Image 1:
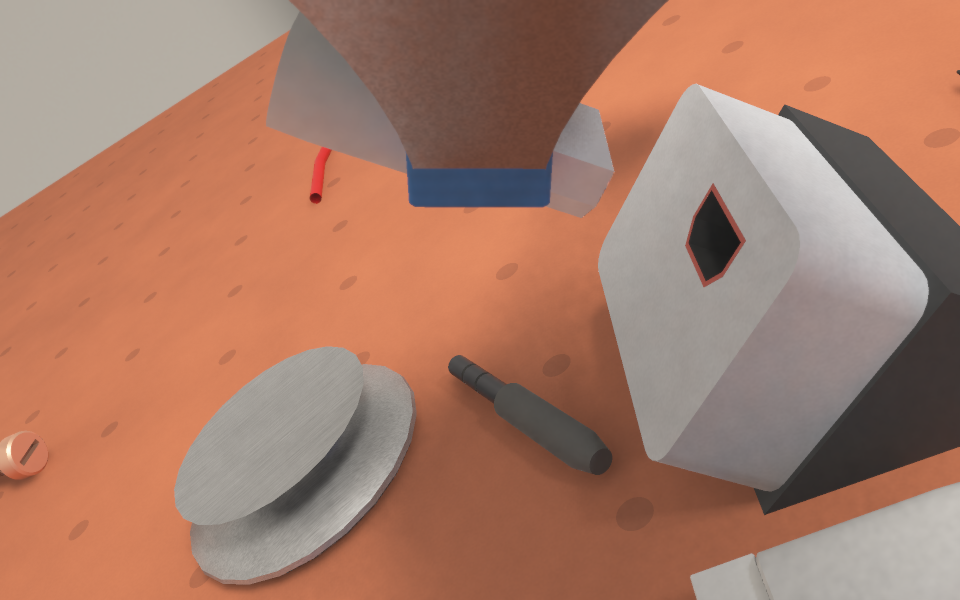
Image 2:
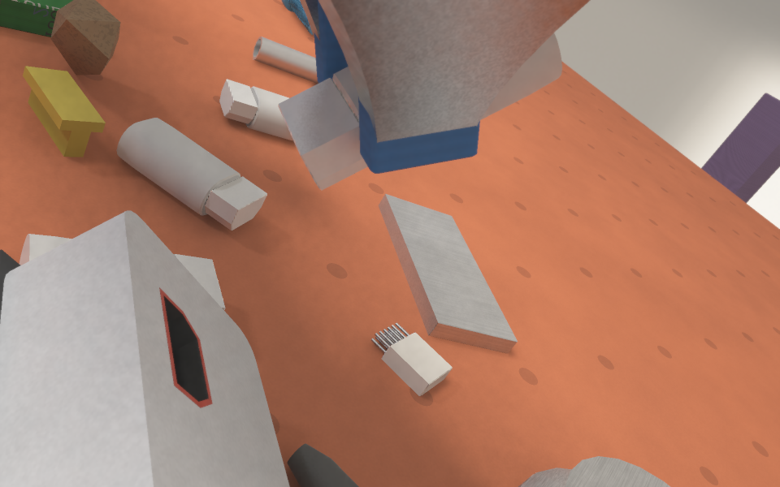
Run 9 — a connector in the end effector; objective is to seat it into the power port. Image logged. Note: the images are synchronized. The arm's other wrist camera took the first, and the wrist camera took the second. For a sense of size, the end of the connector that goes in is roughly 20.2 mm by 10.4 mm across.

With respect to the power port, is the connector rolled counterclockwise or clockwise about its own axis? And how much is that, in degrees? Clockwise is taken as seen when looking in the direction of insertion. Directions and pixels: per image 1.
Clockwise, 4 degrees
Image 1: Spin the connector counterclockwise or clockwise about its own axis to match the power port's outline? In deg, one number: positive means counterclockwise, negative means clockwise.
4
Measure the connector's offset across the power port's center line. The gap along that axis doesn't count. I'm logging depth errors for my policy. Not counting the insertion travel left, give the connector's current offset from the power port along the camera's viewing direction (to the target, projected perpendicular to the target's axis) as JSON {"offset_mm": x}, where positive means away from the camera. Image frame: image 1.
{"offset_mm": -23.3}
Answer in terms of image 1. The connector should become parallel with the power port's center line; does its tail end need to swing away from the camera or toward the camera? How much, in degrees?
0 degrees
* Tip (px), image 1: (592, 167)
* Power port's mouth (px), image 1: (711, 238)
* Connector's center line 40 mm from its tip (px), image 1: (343, 82)
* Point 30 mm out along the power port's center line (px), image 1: (569, 190)
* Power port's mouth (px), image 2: (186, 352)
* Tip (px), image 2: (300, 150)
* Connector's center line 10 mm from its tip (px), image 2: (348, 126)
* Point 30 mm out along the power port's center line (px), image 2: (335, 274)
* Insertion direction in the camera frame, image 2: [-0.89, 0.46, -0.01]
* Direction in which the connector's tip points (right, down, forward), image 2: [-0.89, 0.46, -0.02]
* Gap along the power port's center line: 34.4 mm
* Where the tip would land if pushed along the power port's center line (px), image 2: (134, 236)
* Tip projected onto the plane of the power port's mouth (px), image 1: (781, 233)
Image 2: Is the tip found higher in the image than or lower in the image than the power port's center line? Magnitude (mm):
Higher, 22.9 mm
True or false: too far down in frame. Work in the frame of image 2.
False
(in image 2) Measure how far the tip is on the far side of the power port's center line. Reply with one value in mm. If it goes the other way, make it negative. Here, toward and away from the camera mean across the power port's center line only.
6.4
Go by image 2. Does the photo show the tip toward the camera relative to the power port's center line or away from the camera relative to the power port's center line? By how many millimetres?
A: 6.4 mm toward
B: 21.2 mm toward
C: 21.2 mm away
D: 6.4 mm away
D
